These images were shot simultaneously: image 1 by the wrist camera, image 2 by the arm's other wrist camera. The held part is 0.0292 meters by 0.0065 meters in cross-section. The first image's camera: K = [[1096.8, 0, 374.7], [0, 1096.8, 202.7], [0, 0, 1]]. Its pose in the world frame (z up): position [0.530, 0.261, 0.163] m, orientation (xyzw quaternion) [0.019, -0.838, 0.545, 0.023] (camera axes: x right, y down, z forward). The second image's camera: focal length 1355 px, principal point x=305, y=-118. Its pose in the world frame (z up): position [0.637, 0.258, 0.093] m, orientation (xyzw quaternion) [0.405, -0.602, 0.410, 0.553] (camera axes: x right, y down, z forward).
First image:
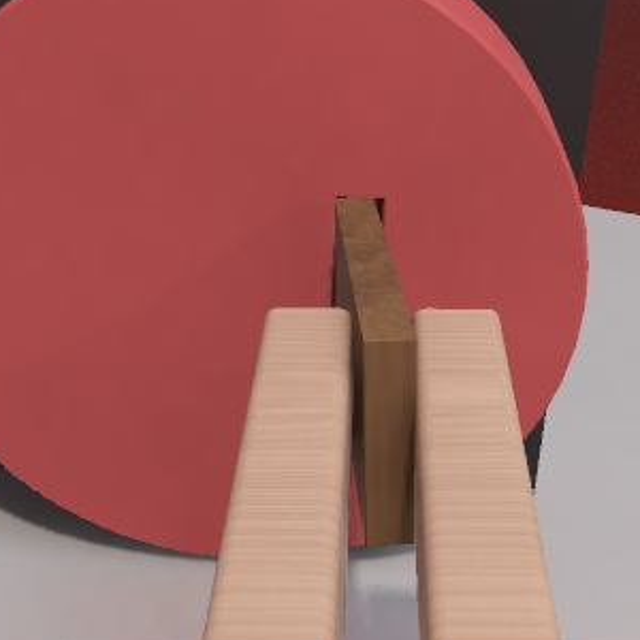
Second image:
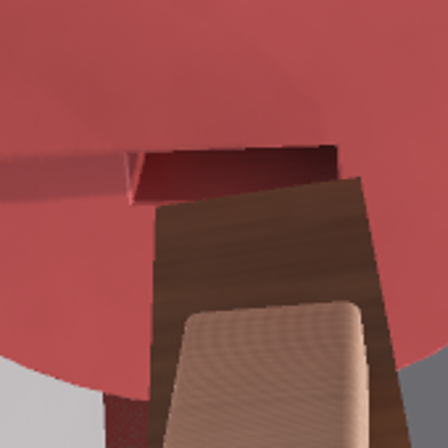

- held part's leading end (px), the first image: x=354, y=277
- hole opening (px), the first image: x=355, y=276
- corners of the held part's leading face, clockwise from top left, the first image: x=334, y=197, x=372, y=196, x=373, y=353, x=337, y=354
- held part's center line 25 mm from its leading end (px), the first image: x=367, y=339
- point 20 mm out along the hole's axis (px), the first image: x=352, y=333
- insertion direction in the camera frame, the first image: [0.01, -0.41, 0.91]
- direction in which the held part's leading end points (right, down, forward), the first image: [-0.10, -0.31, 0.95]
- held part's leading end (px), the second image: x=260, y=209
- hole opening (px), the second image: x=233, y=175
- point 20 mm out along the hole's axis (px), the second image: x=220, y=255
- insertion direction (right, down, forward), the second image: [0.03, -0.34, 0.94]
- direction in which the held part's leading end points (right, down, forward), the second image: [-0.08, -0.42, 0.90]
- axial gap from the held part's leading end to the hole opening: 9.3 mm
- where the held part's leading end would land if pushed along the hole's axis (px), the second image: x=265, y=173
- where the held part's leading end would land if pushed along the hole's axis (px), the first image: x=355, y=253
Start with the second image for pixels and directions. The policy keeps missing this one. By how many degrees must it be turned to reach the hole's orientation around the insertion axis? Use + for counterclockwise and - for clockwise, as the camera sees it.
-3°
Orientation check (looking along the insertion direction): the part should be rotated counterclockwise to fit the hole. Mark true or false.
False
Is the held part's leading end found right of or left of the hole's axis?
right
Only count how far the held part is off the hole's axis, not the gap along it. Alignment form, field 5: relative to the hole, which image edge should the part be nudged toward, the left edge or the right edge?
Left edge
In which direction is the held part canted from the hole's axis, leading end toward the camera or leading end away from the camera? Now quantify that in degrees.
4 deg toward
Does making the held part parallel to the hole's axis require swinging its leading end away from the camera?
yes
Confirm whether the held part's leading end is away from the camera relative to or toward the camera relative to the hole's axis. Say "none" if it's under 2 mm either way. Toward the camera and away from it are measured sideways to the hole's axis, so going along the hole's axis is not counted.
none
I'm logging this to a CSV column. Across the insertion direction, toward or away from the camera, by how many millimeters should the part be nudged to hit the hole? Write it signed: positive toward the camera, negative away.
-1.0
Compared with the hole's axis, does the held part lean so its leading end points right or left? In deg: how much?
7 deg left
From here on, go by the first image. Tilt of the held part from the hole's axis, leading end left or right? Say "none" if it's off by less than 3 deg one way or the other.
left
